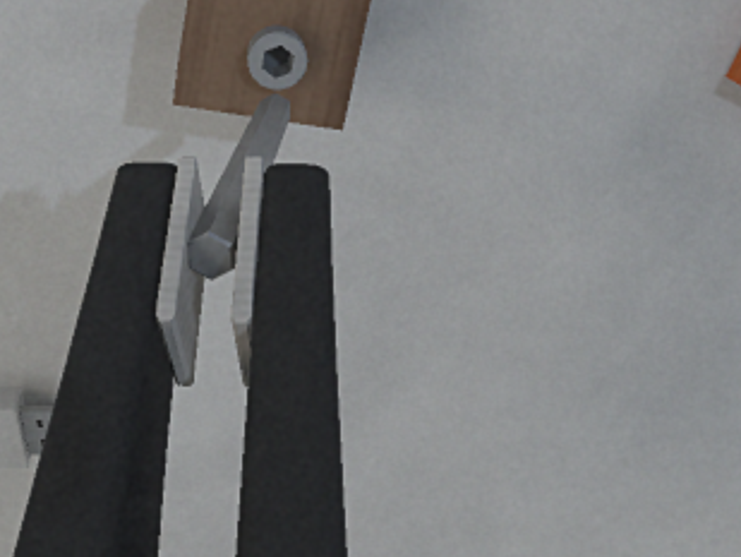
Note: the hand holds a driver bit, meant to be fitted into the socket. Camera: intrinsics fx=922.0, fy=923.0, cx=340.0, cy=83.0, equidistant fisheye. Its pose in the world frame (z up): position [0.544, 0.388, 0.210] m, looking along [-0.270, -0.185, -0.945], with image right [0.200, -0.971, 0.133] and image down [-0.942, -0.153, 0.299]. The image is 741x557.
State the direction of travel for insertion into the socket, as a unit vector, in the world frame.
[0.00, 0.00, -1.00]

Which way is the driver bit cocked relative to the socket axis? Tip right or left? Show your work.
Tip at (275, 108)
50 mm back along its center line: (221, 230)
If it were straight, that would be at (307, 259)
The difference has a component of 76.0 px left
At about 9.35 px/mm, that's 76.0 / 9.35 = 8.1 mm
Its tail end leans asin(8.1 / 50) = 9° that way, so its tip points right
=> Right

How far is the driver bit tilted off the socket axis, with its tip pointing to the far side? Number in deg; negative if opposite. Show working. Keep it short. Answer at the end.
Tip at (275, 108)
50 mm back along its center line: (221, 230)
If it were straight, that would be at (307, 259)
The difference has a component of 43.4 px to the near side
At about 8.31 px/mm, that's 43.4 / 8.31 = 5.2 mm
Its tail end leans asin(5.2 / 50) = 6° that way, so its tip points to the far side
=> 6

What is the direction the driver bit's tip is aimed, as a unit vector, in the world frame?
[-0.03, -0.19, -0.98]

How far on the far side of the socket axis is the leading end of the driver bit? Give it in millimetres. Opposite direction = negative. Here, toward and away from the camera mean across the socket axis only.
3.9
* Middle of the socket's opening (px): (278, 61)
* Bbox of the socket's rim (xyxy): [261, 45, 294, 77]
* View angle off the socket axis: 17°
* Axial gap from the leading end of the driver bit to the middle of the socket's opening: 11.9 mm
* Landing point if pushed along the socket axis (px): (271, 86)
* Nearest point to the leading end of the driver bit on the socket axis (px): (283, 82)
